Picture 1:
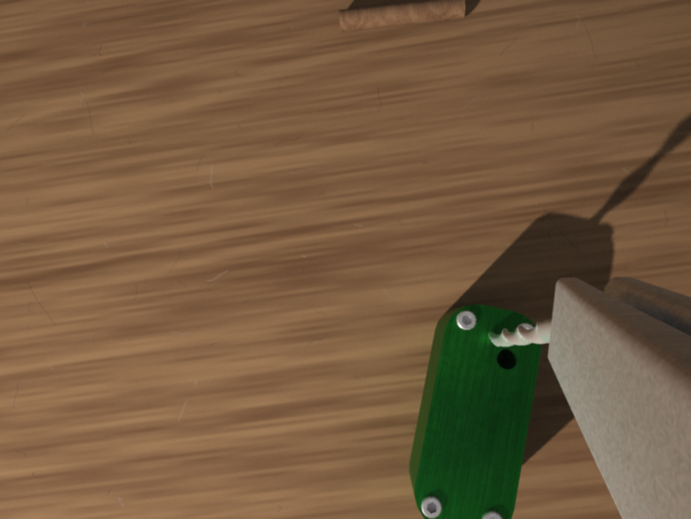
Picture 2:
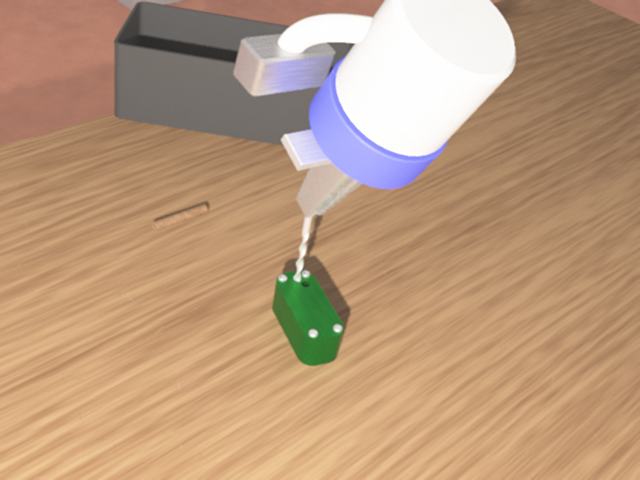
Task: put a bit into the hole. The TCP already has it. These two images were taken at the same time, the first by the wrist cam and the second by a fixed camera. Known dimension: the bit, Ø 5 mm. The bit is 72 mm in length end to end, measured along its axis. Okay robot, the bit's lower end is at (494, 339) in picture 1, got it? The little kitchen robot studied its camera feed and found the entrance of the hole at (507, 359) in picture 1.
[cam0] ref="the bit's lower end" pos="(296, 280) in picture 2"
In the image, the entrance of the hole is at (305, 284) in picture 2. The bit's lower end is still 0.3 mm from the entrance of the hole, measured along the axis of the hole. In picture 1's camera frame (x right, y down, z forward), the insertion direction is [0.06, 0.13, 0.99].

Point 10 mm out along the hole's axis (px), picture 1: (516, 361)
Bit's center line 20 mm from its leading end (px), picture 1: (517, 335)
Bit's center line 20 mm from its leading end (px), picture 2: (301, 256)
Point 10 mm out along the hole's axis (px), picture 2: (307, 273)
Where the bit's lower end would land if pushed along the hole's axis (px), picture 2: (296, 280)
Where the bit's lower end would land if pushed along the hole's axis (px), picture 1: (494, 339)

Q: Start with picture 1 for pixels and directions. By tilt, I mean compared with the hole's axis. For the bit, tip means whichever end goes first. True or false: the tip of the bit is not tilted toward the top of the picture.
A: True

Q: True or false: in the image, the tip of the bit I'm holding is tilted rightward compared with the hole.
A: False

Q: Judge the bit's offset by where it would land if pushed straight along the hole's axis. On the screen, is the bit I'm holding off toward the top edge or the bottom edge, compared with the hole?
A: top

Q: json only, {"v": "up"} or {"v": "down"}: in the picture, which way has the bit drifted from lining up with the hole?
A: {"v": "up"}

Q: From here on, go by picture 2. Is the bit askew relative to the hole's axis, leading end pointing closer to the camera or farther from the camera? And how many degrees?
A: 5° closer

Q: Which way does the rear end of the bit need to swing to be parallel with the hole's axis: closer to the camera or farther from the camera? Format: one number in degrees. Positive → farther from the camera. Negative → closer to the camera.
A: -5
